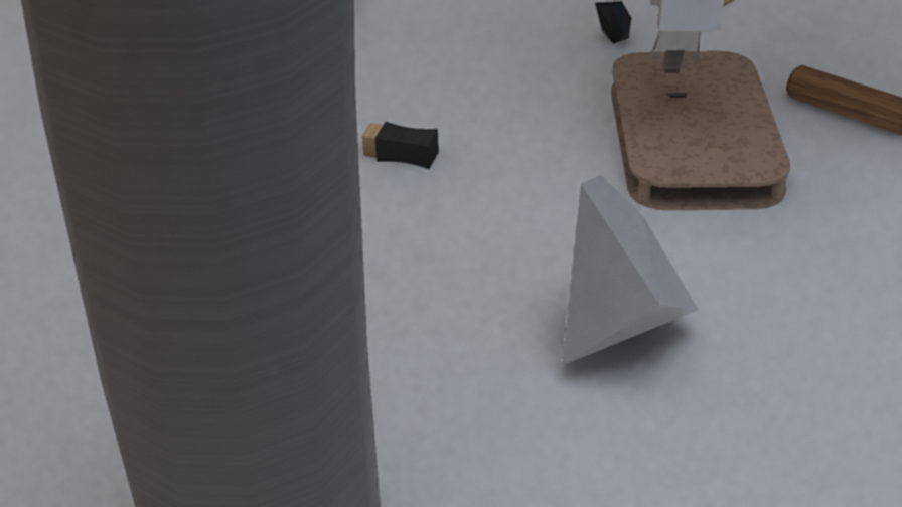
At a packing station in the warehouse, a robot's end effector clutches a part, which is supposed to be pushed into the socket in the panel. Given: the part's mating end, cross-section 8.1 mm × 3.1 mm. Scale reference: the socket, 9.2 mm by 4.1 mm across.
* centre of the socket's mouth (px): (677, 95)
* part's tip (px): (671, 70)
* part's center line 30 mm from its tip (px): (679, 34)
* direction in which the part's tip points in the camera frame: [0.07, 0.35, 0.93]
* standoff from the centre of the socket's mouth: 12.5 mm
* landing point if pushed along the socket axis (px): (669, 95)
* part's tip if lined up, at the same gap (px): (679, 70)
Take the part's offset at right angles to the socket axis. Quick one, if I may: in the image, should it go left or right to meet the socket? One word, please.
right
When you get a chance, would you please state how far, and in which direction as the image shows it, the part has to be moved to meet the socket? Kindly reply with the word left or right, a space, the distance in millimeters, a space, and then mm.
right 3.5 mm
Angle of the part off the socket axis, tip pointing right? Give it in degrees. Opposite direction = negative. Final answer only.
-3
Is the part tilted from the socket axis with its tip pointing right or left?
left
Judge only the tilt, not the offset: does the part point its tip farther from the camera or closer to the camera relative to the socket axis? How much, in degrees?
farther, 30°
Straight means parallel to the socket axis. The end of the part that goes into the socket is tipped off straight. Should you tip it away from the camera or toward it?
toward
